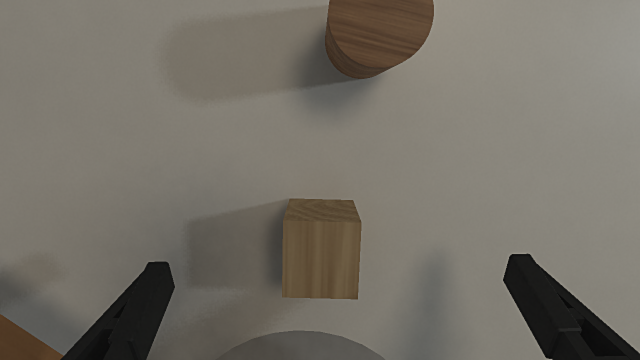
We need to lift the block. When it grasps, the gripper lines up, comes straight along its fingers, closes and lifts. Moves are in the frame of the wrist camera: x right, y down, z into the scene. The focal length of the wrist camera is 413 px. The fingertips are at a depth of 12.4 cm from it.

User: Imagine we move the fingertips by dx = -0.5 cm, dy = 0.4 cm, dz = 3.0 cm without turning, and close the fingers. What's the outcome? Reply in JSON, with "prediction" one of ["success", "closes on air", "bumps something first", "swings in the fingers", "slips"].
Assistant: {"prediction": "success"}

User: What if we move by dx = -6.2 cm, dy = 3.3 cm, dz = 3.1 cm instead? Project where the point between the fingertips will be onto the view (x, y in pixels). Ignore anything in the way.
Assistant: (170, 341)

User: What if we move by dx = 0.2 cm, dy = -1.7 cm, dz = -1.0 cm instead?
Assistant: (349, 218)

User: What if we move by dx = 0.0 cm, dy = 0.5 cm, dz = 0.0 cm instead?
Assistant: (339, 286)

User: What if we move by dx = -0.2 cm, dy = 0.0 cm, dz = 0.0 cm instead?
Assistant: (333, 270)

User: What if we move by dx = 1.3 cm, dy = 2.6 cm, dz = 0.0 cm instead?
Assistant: (381, 358)

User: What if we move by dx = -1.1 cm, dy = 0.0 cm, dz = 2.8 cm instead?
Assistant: (304, 254)
